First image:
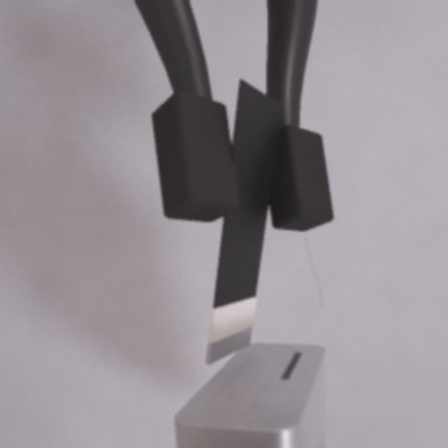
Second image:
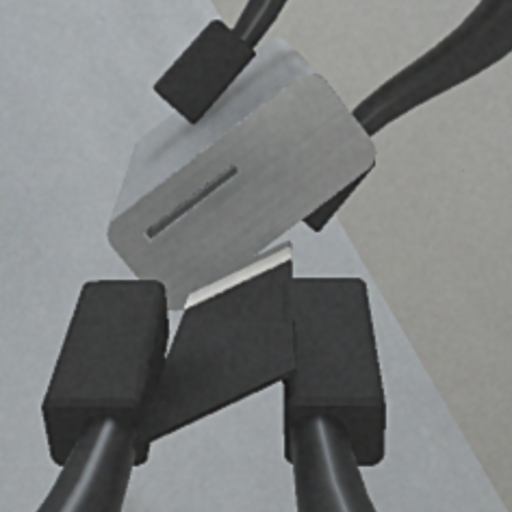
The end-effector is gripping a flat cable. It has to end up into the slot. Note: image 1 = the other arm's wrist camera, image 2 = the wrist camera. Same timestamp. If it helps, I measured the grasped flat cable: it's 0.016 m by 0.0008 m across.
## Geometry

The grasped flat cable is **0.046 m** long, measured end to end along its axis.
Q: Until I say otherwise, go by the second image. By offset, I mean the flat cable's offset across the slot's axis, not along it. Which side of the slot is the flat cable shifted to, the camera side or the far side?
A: The far side, 10 mm.
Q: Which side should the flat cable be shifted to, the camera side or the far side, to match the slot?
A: The camera side, 10 mm.
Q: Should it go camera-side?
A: Yes.
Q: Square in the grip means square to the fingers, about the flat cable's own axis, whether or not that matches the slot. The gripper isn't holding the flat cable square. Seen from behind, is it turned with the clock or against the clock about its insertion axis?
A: It's turned against the clock.
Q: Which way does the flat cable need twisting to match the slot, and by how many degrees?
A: Counterclockwise, 12°
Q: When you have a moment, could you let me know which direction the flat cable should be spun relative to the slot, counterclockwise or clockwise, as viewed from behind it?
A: Counterclockwise
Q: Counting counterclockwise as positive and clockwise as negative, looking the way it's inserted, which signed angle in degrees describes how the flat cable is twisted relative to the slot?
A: -12°
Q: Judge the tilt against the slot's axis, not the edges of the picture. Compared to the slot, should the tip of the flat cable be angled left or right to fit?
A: Left.
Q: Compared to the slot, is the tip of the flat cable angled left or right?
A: Right.
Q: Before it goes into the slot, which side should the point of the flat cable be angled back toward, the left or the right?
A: It should be angled back toward the left.
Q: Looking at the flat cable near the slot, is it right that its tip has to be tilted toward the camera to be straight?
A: Yes
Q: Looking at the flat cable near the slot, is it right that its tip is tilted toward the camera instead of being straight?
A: No
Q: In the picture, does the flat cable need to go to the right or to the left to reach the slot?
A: It needs to go to the left.
